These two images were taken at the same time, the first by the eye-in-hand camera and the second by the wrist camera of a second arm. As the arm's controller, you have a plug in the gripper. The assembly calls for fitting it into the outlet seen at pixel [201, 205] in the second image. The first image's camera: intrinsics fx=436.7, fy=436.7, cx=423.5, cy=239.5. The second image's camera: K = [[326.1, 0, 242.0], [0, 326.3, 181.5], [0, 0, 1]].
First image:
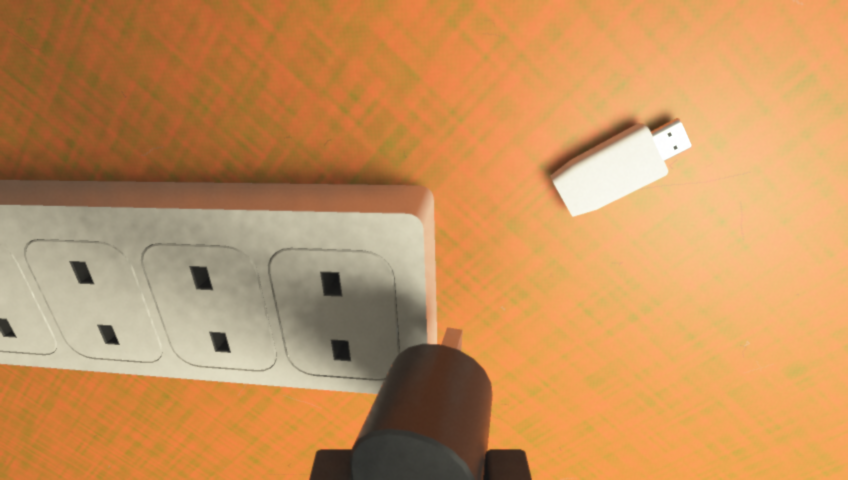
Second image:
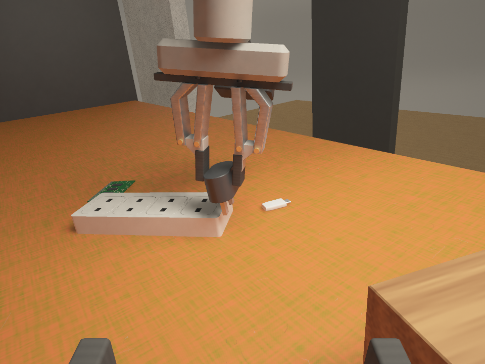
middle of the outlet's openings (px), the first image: [336, 318]
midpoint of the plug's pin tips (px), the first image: [453, 369]
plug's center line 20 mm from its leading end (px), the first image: [436, 428]
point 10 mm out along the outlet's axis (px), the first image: [323, 342]
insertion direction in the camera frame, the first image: [0.14, -0.43, 0.89]
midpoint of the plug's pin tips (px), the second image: [229, 208]
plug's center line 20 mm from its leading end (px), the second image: [224, 189]
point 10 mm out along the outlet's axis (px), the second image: [200, 196]
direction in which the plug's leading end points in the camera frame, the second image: [0.21, 0.91, 0.35]
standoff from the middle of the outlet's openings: 3 mm
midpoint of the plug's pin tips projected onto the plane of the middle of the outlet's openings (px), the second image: [229, 211]
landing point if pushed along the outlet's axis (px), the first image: [454, 362]
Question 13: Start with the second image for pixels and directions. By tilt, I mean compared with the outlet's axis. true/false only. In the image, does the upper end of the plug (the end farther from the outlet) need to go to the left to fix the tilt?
false
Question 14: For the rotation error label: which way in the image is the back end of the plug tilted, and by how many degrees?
Left, 6°
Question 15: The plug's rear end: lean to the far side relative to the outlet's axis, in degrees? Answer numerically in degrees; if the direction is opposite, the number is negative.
2
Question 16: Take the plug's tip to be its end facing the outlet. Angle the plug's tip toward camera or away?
away
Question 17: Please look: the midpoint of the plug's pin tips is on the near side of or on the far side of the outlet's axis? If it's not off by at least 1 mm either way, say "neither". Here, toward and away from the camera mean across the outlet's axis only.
near side
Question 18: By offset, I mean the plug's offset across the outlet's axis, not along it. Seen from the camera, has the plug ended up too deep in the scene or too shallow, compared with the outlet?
Too shallow
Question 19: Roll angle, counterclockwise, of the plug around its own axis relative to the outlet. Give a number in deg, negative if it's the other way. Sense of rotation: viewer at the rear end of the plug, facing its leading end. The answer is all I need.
-2
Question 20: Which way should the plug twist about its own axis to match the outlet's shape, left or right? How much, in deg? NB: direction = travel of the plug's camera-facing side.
2° right
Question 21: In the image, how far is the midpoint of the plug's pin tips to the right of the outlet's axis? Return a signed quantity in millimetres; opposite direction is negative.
27
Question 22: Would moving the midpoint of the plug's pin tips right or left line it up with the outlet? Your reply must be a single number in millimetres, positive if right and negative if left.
-27
